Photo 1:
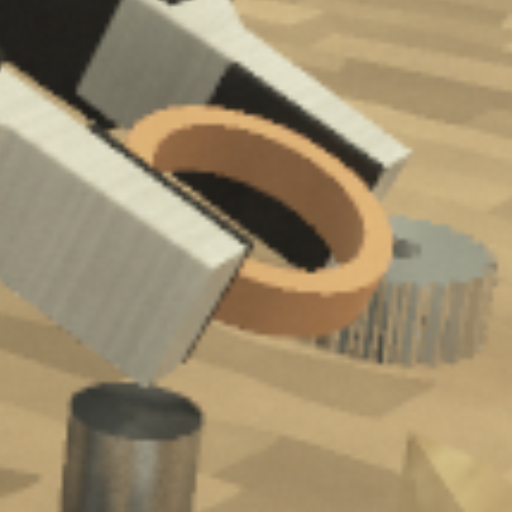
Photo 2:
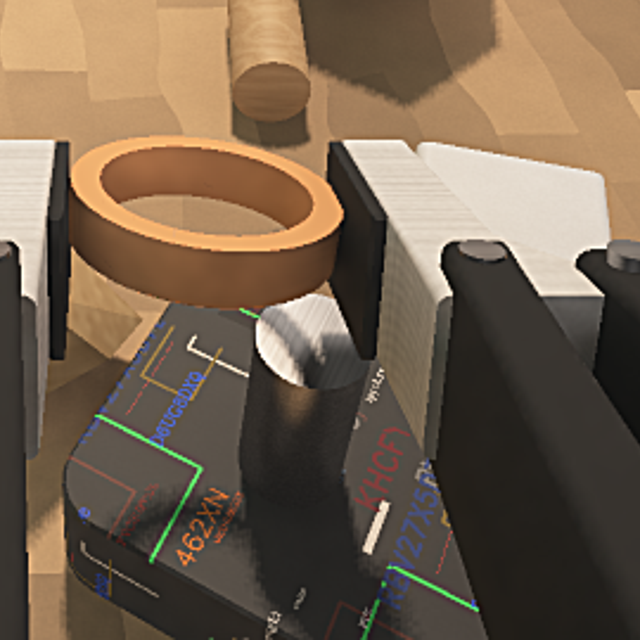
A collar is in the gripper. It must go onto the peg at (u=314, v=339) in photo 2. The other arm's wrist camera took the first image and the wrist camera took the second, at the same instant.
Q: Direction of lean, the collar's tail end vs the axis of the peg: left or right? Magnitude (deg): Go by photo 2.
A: right, 1 degree

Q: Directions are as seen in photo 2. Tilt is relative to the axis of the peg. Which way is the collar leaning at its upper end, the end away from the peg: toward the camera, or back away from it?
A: Back away from it
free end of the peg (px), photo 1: (136, 410)
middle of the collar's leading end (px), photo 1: (235, 241)
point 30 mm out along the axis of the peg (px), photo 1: (161, 185)
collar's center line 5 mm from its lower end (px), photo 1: (250, 212)
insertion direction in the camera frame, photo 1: [-0.05, 0.94, 0.34]
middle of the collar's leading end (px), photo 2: (198, 239)
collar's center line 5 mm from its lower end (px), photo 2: (203, 206)
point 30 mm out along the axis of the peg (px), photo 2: (344, 192)
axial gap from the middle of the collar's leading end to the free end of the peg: 18 mm
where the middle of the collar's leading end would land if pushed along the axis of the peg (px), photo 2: (191, 325)
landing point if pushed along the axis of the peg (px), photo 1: (219, 373)
